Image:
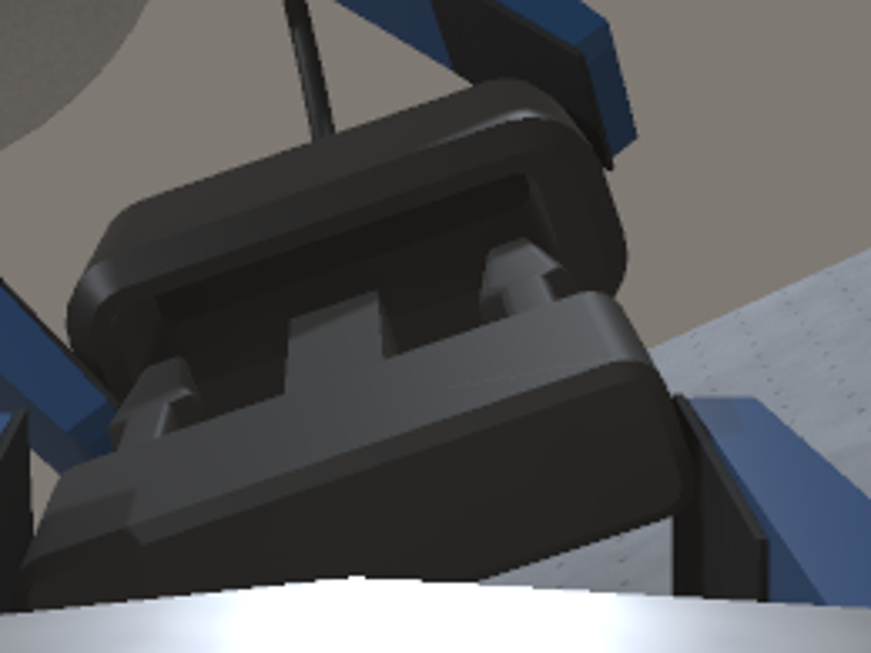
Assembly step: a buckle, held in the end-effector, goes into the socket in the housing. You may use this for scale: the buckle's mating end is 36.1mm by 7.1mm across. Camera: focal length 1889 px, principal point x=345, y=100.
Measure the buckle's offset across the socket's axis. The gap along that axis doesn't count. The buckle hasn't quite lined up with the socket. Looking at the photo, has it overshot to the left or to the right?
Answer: It has overshot to the right.
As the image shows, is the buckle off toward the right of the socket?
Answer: Yes
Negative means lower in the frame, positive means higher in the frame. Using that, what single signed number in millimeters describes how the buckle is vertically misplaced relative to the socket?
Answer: -2 mm
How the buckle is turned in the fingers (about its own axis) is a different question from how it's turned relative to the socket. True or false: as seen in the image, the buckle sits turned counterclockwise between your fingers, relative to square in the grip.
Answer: True
